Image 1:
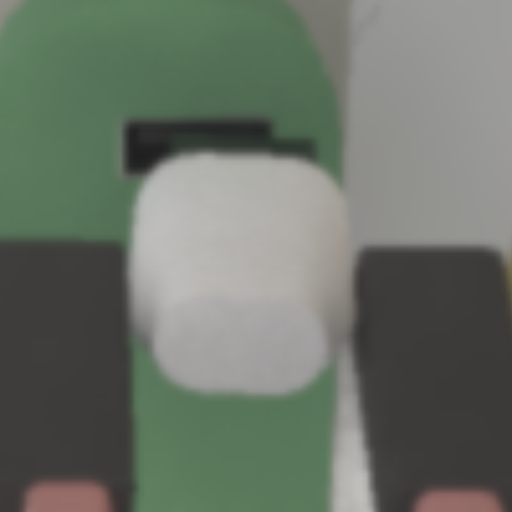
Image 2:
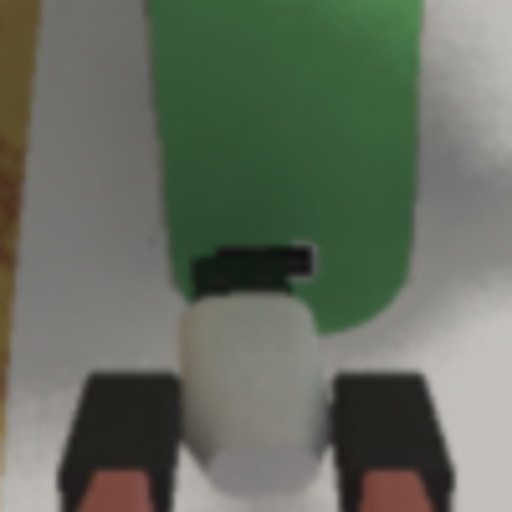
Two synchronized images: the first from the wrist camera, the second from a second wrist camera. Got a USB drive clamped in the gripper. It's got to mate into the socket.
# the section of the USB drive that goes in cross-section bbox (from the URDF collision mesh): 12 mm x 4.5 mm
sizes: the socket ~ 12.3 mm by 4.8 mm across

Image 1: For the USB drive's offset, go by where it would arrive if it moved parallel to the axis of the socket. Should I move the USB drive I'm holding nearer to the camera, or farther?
I should move it nearer.
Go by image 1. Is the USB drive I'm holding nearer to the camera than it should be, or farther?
It's farther than it should be.
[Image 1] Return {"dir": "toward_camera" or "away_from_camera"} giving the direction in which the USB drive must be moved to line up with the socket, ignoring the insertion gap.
{"dir": "toward_camera"}
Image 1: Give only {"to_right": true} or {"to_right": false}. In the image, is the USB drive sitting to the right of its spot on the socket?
{"to_right": true}
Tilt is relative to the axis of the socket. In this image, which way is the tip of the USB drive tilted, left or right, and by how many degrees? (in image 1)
Right, 5 degrees
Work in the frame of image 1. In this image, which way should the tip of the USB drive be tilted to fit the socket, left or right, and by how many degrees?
Left, 5 degrees
